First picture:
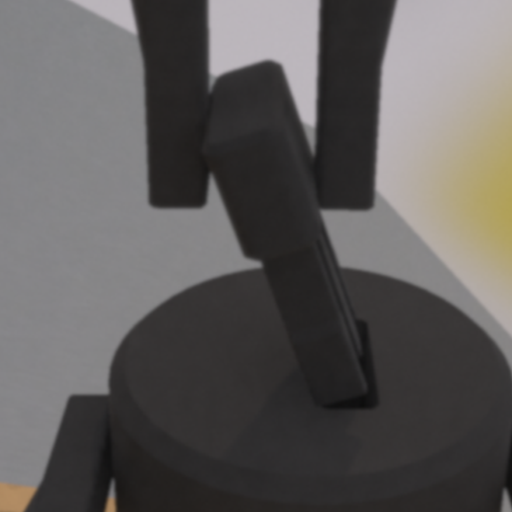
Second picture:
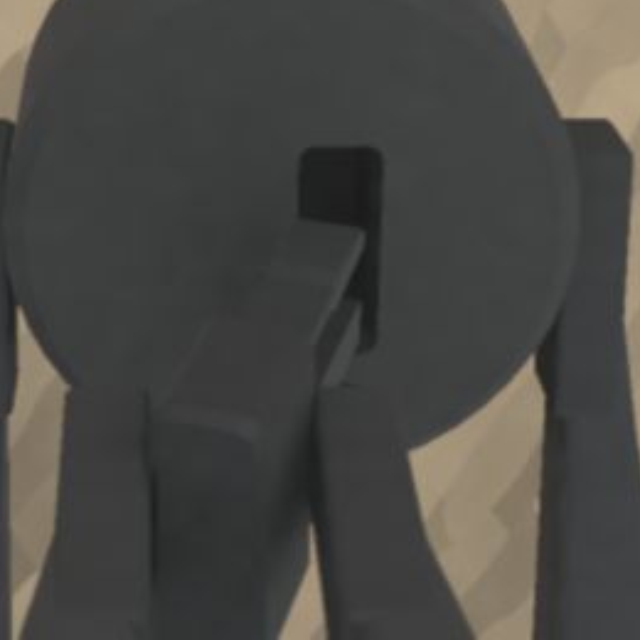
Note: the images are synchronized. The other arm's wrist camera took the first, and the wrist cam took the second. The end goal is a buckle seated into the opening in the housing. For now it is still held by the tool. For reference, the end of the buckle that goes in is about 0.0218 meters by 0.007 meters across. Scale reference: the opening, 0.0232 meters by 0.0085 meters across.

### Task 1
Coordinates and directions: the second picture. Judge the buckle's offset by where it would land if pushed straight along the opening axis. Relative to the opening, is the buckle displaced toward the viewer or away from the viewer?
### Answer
Away from the viewer

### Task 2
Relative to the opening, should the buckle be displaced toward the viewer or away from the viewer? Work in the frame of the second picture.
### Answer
Toward the viewer

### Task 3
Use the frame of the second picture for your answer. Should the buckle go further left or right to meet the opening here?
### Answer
right

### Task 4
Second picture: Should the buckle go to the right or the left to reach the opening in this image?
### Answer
The right

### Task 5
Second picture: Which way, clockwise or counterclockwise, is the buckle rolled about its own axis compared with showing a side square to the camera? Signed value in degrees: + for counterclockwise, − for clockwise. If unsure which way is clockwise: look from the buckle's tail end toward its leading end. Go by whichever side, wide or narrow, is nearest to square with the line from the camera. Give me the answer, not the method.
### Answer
21.7

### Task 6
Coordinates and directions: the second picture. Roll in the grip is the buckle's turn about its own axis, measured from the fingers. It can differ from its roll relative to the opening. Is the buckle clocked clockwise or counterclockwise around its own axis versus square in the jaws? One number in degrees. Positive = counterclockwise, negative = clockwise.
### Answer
0.2

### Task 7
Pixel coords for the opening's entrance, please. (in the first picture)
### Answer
(344, 360)

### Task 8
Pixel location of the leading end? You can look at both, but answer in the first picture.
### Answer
(336, 357)

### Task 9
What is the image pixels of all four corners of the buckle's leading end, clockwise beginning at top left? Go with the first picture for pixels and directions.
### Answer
(310, 325), (356, 312), (366, 393), (315, 407)

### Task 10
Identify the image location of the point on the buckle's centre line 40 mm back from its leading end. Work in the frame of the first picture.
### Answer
(243, 101)

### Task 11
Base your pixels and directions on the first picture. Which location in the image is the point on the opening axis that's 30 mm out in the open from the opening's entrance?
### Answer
(352, 170)

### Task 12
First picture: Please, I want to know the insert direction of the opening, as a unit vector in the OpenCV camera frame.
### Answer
[-0.02, 0.92, 0.39]

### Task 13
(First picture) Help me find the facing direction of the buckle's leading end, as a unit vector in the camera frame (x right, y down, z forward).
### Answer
[0.31, 0.87, 0.39]

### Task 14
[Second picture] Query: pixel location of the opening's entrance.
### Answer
(338, 251)

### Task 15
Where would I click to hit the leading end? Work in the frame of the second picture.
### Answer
(326, 312)

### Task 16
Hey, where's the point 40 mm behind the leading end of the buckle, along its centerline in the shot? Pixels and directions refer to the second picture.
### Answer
(206, 551)

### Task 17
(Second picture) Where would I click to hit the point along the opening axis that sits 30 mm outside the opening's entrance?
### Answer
(370, 413)

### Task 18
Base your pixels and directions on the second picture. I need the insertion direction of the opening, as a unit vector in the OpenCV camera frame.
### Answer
[-0.01, -0.29, 0.96]

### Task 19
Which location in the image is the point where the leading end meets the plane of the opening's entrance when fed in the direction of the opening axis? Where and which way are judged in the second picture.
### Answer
(323, 294)

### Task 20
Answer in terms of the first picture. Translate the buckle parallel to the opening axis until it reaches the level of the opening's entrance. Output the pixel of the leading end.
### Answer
(335, 379)
